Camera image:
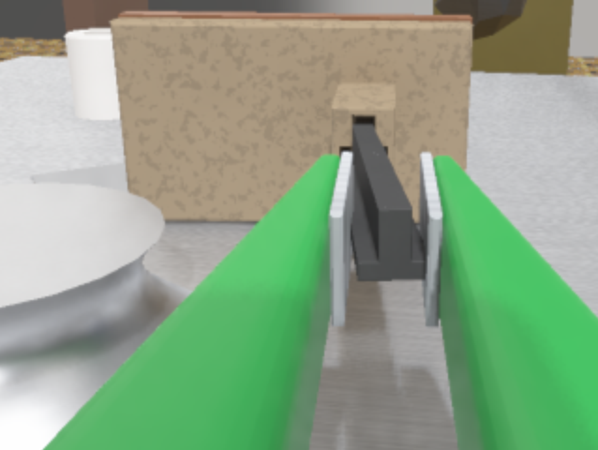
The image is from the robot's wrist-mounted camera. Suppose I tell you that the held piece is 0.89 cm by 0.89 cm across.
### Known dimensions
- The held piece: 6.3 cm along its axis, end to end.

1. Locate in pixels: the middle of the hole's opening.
(363, 138)
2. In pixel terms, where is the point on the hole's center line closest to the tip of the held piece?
(362, 147)
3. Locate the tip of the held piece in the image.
(362, 147)
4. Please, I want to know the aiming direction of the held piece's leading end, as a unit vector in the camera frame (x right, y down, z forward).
[-0.10, -0.27, 0.96]
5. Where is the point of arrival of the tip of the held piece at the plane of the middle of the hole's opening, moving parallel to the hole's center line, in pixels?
(363, 138)
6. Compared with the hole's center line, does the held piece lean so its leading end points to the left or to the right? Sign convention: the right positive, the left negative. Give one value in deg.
-5
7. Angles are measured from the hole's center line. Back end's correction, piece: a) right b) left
b
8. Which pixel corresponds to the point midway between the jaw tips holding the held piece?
(386, 199)
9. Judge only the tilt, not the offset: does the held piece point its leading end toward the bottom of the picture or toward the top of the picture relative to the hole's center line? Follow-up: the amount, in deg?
4 degrees down
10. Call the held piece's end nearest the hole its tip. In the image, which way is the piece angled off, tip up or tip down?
Tip down
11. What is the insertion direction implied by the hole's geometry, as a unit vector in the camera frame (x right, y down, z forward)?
[0.00, -0.34, 0.94]
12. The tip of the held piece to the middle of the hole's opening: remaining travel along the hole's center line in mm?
Hard to tell from nearly end-on: roughly 0 to 12 mm. A side view would settle it.
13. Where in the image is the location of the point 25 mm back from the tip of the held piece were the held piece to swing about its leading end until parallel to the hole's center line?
(357, 187)
